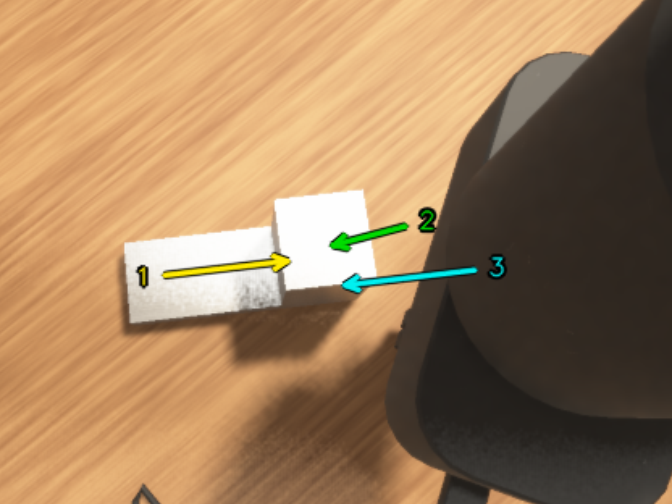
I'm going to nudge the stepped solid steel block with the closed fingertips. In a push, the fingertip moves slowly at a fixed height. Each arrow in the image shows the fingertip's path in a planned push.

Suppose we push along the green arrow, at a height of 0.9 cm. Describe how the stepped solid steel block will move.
It slides along with almost no turn.
